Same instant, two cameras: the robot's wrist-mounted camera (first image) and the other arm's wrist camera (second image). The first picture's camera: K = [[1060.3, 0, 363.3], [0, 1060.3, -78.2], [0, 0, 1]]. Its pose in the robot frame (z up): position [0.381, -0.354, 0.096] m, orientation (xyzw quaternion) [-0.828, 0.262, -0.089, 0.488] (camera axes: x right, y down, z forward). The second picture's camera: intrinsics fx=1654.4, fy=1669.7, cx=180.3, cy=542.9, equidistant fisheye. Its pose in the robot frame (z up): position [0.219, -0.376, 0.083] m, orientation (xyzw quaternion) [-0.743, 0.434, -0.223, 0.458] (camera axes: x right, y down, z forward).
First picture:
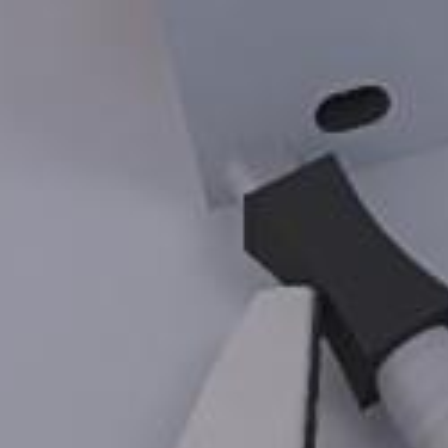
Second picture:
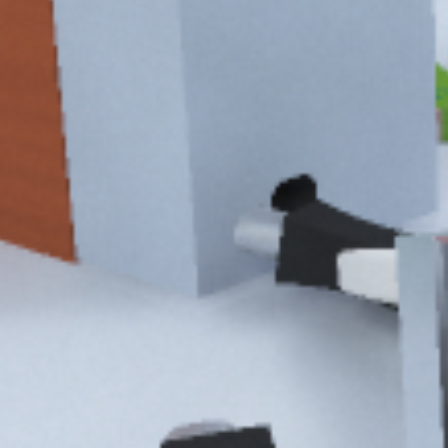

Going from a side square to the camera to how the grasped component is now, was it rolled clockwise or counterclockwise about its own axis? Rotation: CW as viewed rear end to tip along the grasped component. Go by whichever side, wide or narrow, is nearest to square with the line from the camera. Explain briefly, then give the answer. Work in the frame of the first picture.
Across its tip, its midline runs from [223, 174] to [285, 144]
Square to the camera, that would run from [227, 182] to [283, 135]
So it's rolled about 24° clockwise
Answer: Clockwise
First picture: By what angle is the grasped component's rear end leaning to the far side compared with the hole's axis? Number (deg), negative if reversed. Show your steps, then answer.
If it were straight, the grasped component would be seen about 42° from end-on
It's seen about 54° from end-on
Its rear end leans 54 - 42 = 12° to the far side, so its tip points to the near side
Answer: 12
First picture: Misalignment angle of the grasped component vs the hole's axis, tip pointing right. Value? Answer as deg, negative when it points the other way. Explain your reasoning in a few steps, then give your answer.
Tip at [255, 159]
30 mm back along its center line: [409, 351]
If it were straight, that would be at [309, 369]
The difference has a component of 100.0 px right
At about 10.45 px/mm, that's 100.0 / 10.45 = 9.6 mm
Its rear end leans asin(9.6 / 30) = 19° that way, so its tip points left
Answer: -19
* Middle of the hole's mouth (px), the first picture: [352, 109]
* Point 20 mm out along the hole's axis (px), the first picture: [398, 225]
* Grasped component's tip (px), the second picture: [248, 227]
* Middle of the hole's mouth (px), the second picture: [294, 198]
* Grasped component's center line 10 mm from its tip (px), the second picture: [312, 244]
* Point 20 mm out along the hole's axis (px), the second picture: [396, 224]
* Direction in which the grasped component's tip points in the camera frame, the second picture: [-0.88, -0.31, 0.37]
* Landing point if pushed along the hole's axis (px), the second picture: [230, 222]
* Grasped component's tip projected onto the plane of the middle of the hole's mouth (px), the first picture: [250, 138]
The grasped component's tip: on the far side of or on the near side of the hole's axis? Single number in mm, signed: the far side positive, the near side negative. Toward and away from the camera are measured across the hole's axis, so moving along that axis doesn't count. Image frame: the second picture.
-11.6
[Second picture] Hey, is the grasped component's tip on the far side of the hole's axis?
No
